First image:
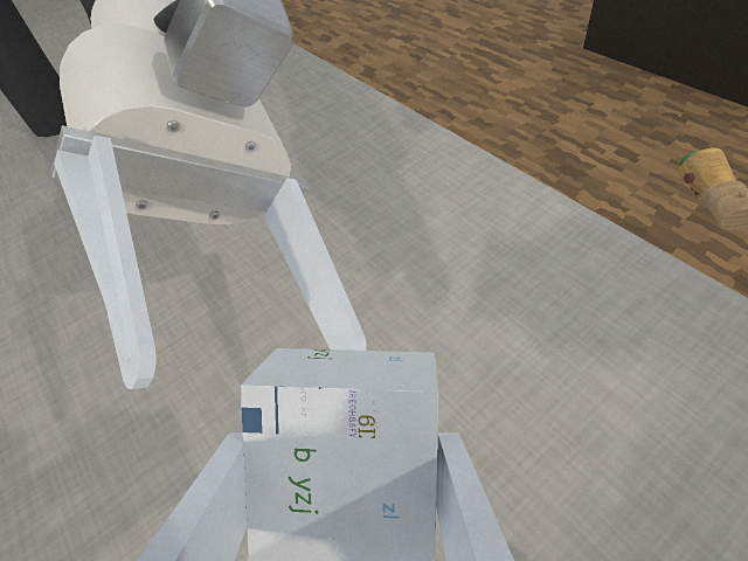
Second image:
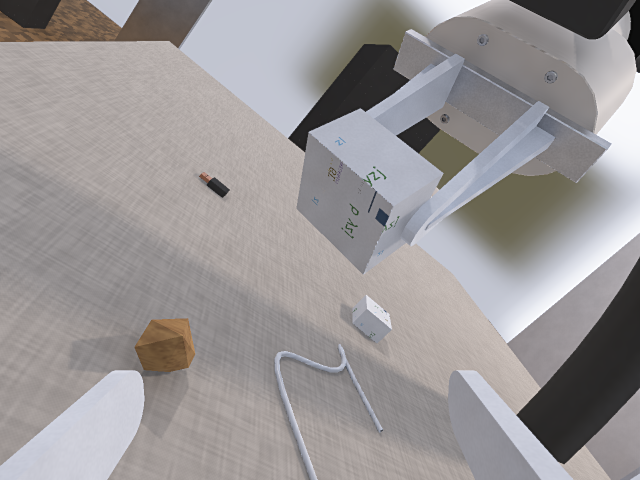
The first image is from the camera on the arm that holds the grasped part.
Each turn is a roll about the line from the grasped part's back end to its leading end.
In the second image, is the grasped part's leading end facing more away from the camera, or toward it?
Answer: Toward
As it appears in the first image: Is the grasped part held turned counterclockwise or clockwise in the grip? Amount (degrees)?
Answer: 0°
